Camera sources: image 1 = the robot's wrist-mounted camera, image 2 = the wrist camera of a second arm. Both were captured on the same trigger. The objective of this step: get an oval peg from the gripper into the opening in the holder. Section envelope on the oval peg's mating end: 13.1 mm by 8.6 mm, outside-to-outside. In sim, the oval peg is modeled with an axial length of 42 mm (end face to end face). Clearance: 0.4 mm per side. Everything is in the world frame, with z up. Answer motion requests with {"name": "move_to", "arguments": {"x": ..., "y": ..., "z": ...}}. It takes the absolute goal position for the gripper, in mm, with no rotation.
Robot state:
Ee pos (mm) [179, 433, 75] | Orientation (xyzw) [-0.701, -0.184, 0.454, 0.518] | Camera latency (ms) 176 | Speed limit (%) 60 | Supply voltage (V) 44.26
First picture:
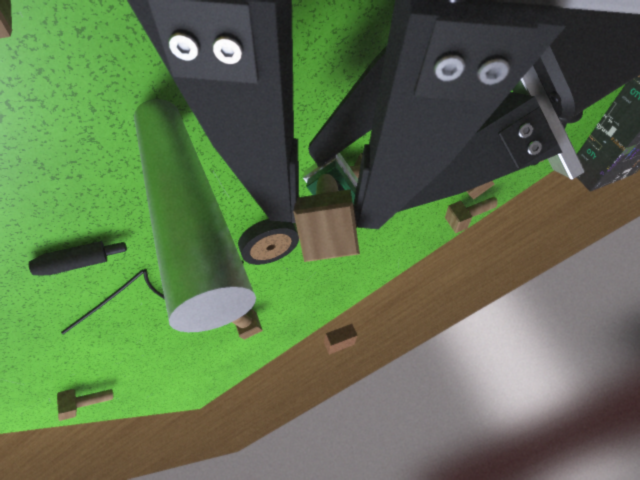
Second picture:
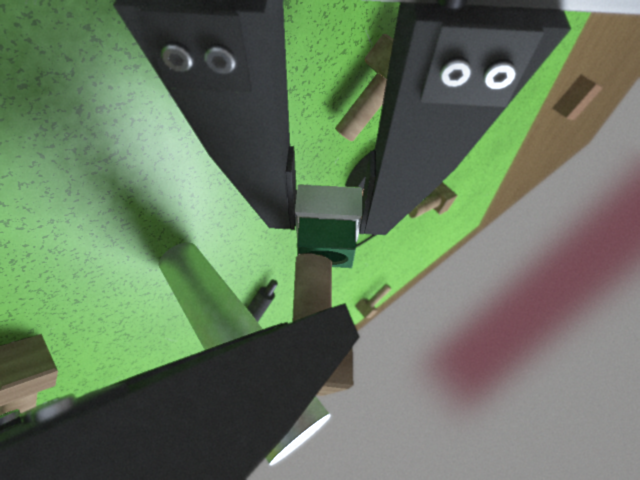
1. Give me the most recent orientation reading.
[-0.701, -0.184, 0.454, 0.518]
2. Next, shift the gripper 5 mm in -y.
{"name": "move_to", "arguments": {"x": 179, "y": 428, "z": 75}}
